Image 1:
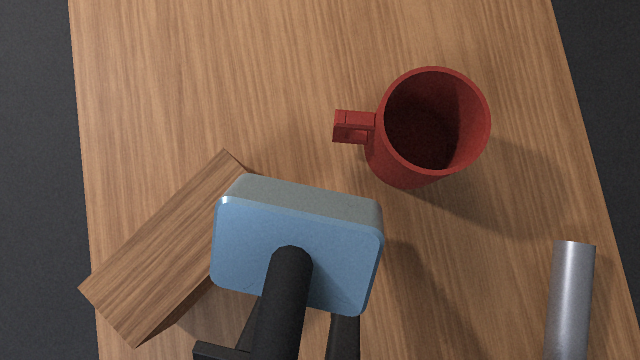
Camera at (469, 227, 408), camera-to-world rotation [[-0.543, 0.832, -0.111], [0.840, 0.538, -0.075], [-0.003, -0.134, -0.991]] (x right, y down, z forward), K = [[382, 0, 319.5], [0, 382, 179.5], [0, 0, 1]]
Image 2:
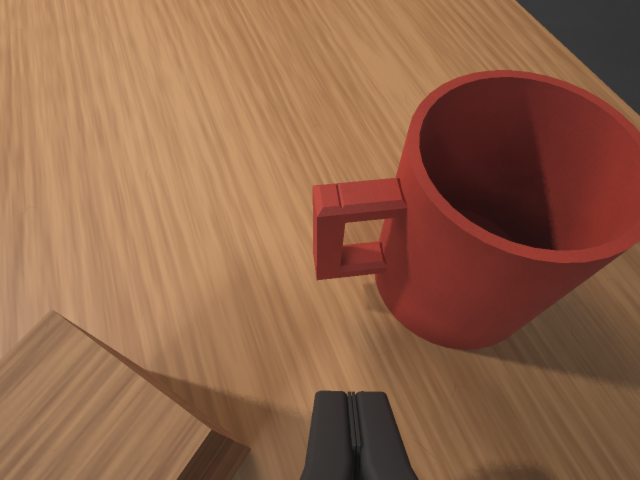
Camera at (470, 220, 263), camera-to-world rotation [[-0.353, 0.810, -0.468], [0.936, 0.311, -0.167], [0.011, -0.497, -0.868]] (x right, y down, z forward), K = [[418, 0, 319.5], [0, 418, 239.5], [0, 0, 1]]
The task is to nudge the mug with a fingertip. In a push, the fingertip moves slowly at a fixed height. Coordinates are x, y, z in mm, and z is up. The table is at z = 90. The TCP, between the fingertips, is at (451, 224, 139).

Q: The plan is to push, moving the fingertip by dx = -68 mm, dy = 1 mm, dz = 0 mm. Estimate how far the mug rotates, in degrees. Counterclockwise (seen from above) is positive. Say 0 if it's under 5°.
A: -17

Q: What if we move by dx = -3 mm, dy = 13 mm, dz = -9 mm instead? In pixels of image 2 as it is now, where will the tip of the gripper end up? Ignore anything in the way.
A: (394, 423)
